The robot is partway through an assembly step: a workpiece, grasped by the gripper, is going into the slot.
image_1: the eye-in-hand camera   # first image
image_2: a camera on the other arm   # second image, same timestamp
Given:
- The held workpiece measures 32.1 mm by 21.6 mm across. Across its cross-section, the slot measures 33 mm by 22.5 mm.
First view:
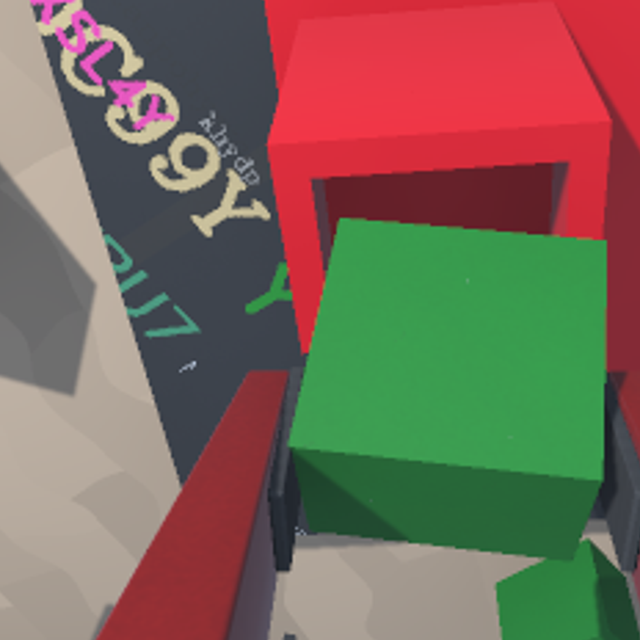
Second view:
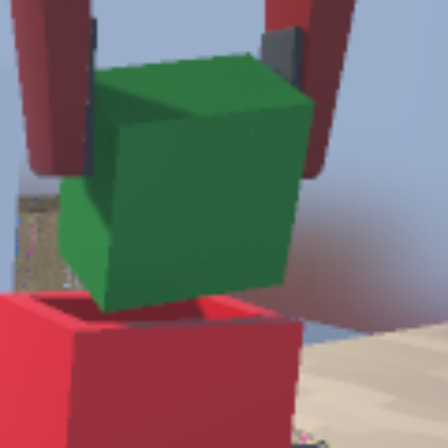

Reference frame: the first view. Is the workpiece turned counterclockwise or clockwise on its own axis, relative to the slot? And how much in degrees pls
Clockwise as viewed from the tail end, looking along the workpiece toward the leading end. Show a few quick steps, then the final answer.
Across its leading end, its midline runs from (346,275) to (592,297)
Matched to the slot, that would run from (347,280) to (593,292)
So it's rolled about 4° clockwise
=> clockwise, 4°
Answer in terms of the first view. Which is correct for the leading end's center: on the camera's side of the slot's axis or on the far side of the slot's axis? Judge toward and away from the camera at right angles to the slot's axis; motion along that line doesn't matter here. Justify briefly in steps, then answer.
The first view: leading end at (467,286), slot at (443,248)
The second view: leading end at (167,267), slot at (144,307)
Let g be the gap along the axis, d the offset away from the first view's camera, and s the offset to the right in the first view
s ≈ 2.7 mm
In the first view it looks 5.2 mm out along the axis: 0.49 g + 0.87 d - 0.02 s = 5.2
In the second view it looks 7.0 mm out along the axis: 0.98 g - 0.15 d + 0.1 s = 7.0
Solving: g = 7.2 mm, d = 2.0 mm
=> far side
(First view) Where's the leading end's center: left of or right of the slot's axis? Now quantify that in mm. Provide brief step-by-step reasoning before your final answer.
Leading end at (467,286), slot at (443,248)
Gap along the axis ≈ 7.2 mm
Pushed straight in, it lands at (464,258)
Its miss has a component of 20.3 px right
Scale that way ≈ 7.41 px/mm
Offset = 20.3 / 7.41 = 2.7 mm
=> right, 2.7 mm
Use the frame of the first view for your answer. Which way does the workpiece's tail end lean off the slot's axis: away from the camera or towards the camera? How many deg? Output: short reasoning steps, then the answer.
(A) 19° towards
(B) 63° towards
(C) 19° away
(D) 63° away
If it were straight, the workpiece would be seen about 32° from end-on
It's seen about 51° from end-on
Its tail end leans 51 - 32 = 19° away from the camera, so its leading end points towards the camera
=> C
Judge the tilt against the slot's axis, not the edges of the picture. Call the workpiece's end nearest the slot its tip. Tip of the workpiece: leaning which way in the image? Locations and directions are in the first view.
Right
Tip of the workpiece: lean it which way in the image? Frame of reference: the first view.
Left
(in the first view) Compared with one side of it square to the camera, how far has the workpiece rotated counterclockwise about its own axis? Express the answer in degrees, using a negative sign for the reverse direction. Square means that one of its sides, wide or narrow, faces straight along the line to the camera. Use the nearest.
2
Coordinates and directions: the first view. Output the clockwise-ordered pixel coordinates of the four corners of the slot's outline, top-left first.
(310,178), (570,161), (562,310), (331,324)
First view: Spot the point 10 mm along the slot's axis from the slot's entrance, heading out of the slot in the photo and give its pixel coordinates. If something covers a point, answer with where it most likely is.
(446,287)
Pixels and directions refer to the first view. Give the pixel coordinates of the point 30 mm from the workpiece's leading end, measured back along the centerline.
(442,493)
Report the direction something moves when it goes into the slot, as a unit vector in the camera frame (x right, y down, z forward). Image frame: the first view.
[-0.01, -0.63, 0.77]
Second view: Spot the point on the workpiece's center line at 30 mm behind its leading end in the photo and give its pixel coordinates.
(186,99)
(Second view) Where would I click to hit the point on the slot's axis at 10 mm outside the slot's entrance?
(149,249)
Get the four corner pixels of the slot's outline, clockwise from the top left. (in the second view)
(29,297), (193,293), (263,317), (88,323)
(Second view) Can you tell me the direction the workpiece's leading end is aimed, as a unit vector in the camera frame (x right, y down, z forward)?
[-0.01, 0.81, 0.59]
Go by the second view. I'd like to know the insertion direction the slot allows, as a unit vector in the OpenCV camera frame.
[-0.04, 0.96, 0.26]
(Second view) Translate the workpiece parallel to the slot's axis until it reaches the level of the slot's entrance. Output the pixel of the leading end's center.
(164,308)
